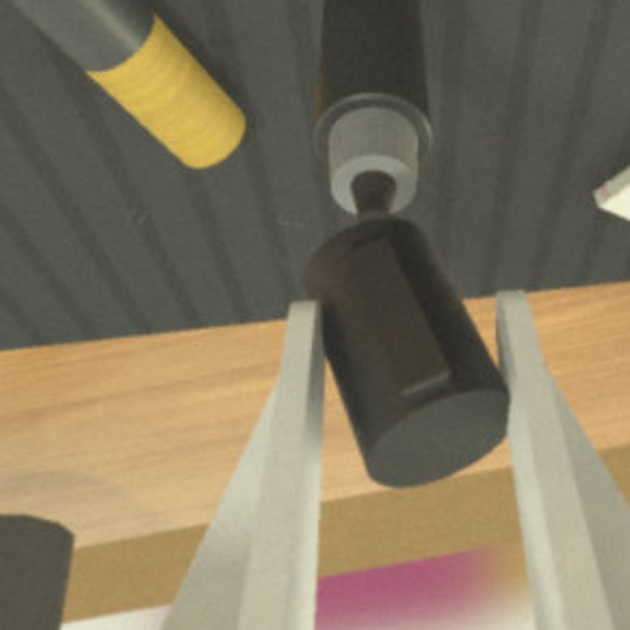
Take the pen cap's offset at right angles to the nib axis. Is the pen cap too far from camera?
No

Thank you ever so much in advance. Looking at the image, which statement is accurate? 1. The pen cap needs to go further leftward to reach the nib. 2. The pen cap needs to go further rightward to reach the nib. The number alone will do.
2

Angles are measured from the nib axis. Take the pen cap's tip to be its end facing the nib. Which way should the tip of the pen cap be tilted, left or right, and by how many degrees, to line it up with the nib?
Right, 18 degrees

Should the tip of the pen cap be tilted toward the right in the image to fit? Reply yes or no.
yes

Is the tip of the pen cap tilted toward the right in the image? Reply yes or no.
no
